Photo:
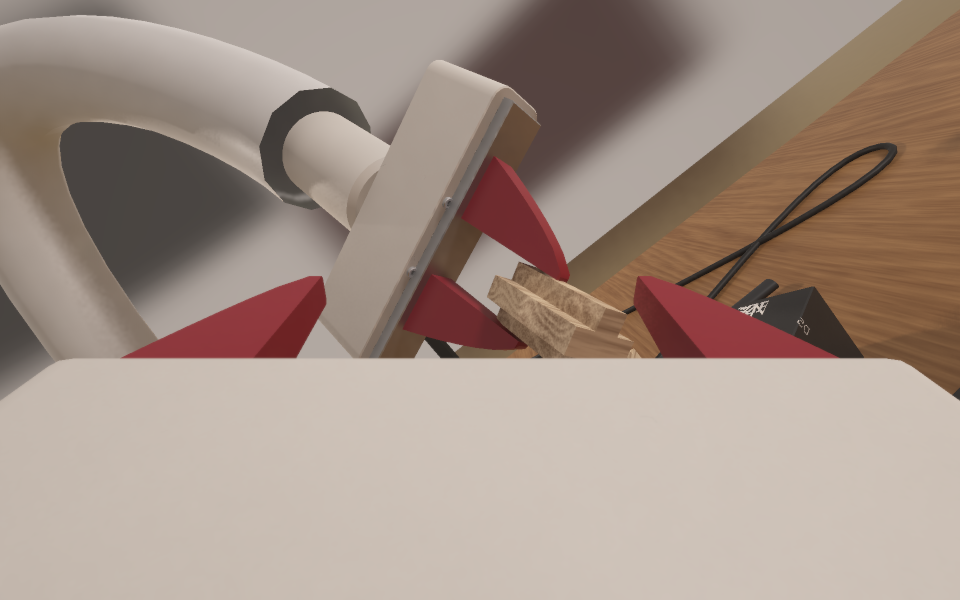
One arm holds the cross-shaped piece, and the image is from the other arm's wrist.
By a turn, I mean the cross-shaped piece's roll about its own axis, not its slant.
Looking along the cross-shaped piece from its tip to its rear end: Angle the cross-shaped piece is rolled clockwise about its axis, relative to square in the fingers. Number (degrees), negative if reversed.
-5

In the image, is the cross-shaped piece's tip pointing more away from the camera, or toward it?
Toward

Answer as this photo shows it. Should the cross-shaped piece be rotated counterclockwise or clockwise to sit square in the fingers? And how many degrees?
5° clockwise

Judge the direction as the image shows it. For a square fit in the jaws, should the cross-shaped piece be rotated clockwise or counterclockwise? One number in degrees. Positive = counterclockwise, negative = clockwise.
-5
